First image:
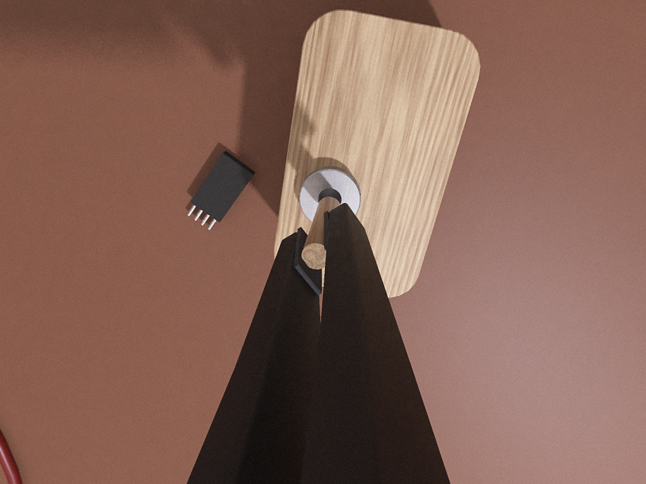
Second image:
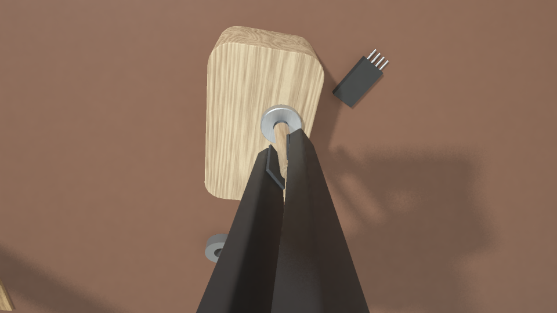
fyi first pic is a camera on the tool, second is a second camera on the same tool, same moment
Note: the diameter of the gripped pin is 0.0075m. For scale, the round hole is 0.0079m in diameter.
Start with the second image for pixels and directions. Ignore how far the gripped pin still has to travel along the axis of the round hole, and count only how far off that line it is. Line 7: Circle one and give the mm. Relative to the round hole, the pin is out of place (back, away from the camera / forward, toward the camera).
Forward, toward the camera, 1.2 mm
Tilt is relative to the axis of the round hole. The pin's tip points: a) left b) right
a
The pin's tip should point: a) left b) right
b
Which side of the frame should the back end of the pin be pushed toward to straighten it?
Left
